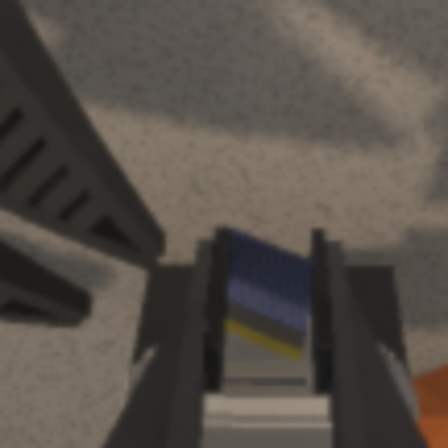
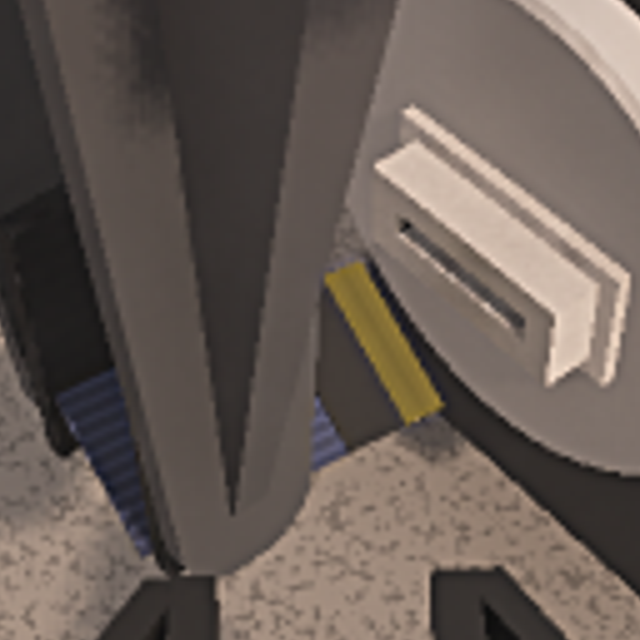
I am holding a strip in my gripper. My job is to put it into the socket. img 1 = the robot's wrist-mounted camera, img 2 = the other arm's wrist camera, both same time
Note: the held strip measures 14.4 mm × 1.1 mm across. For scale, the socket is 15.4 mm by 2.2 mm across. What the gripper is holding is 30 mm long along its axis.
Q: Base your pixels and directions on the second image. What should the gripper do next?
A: Tilt the strip's back end 6.8° down in the image and 6.5° farther from the camera, pivoting on its tip. Turn it 27.6° counterclockwise, as seen from its back end. Move the strip 1.6 mm up in the image and 2.9 mm closer to the camera. Then guide it straight in.

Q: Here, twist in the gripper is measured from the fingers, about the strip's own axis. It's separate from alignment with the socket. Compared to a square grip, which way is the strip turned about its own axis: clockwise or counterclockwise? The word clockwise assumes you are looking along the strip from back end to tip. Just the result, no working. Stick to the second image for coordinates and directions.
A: Clockwise
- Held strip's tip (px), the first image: [263, 344]
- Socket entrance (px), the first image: [261, 379]
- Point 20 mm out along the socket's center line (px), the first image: [262, 306]
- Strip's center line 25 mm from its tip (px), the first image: [270, 263]
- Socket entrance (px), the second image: [458, 274]
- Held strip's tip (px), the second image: [399, 335]
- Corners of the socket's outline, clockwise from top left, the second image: [398, 216], [521, 318], [520, 335], [398, 233]
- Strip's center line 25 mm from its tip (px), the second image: [150, 450]
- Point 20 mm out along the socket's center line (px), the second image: [271, 393]
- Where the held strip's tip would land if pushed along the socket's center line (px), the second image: [455, 299]
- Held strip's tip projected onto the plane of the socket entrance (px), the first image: [263, 366]
